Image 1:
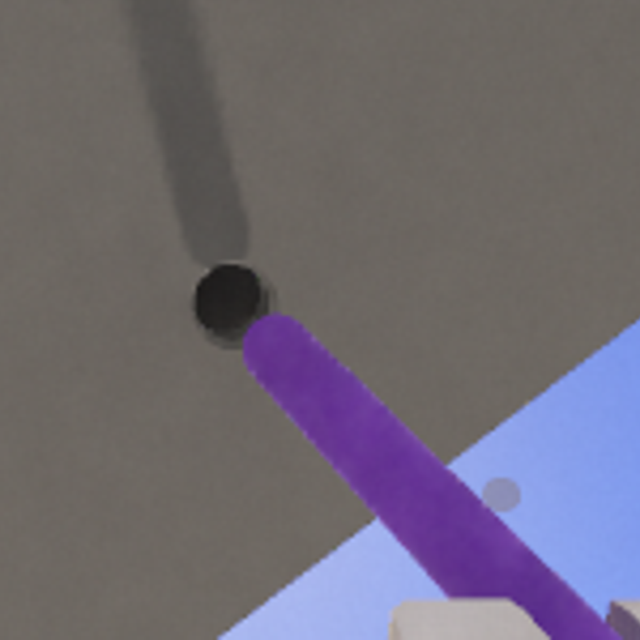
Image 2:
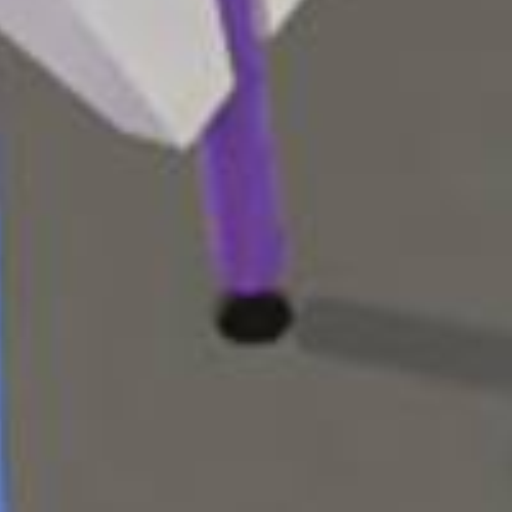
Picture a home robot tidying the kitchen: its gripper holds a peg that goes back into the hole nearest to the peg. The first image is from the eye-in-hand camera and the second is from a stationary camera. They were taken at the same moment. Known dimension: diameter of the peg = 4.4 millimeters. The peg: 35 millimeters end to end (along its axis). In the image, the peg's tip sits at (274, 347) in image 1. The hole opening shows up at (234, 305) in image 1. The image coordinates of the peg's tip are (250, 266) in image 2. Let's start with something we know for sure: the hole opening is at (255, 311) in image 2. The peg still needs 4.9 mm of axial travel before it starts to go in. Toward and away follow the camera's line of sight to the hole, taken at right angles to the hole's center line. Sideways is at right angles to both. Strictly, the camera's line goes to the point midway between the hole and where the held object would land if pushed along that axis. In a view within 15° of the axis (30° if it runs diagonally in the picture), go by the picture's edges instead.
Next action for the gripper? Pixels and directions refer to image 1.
It's lined up and straight, so slide it straight in.
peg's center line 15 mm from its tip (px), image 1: (440, 522)
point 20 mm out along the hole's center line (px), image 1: (443, 525)
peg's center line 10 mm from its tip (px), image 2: (238, 173)
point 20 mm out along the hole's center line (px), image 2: (229, 125)
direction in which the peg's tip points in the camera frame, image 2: [-0.03, 0.72, 0.69]
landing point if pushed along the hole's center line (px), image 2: (257, 310)
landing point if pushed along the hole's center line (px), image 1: (233, 304)
